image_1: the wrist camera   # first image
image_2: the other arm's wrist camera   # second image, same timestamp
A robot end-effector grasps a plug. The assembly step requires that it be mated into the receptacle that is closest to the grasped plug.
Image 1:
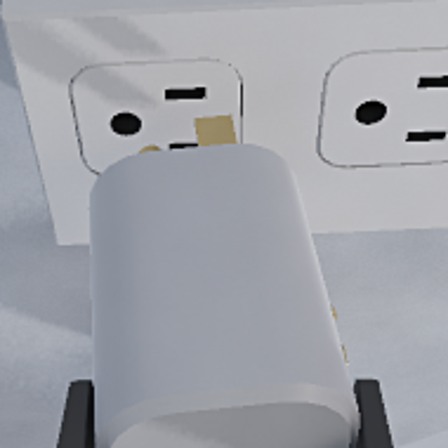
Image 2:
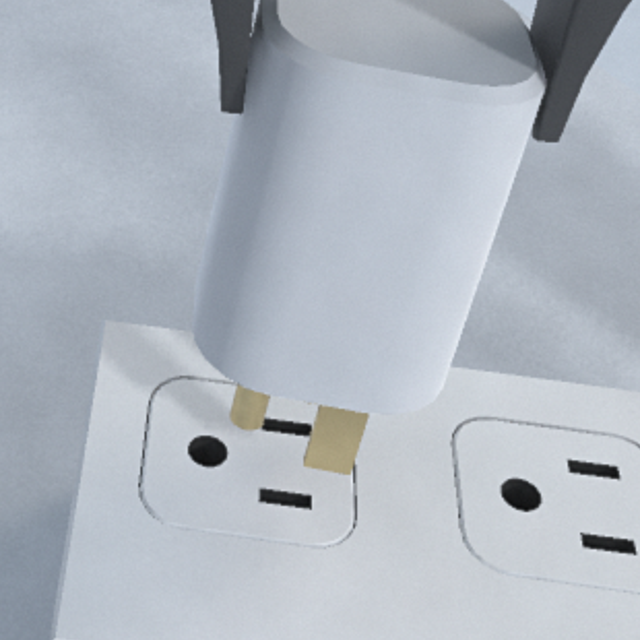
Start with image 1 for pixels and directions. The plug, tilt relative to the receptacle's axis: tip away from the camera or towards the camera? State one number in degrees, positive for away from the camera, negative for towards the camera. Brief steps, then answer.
If it were straight, the plug would be seen about 44° from end-on
It's seen about 38° from end-on
Its rear end leans 44 - 38 = 6° towards the camera, so its tip points away from the camera
So: 6

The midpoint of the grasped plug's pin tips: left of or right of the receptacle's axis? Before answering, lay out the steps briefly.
Tip at (184,151), receptacle at (158,122)
Gap along the axis ≈ 7.2 mm
Pushed straight in, it lands at (183,123)
Its miss has a component of 24.8 px right
Scale that way ≈ 5.59 px/mm
Offset = 24.8 / 5.59 = 4.4 mm
So: Right

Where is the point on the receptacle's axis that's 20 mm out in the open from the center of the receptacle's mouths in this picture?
(159,205)

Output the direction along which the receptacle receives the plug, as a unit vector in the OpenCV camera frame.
[-0.03, -0.80, 0.59]

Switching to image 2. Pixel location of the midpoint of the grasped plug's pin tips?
(287,428)

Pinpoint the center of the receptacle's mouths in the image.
(249,456)

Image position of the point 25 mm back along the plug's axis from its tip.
(328,285)

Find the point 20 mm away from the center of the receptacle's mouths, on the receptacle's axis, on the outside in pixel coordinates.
(268,356)

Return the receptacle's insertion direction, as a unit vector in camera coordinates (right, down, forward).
[-0.07, 0.82, 0.56]

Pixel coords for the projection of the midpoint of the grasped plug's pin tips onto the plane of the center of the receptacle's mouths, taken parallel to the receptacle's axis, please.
(280,463)
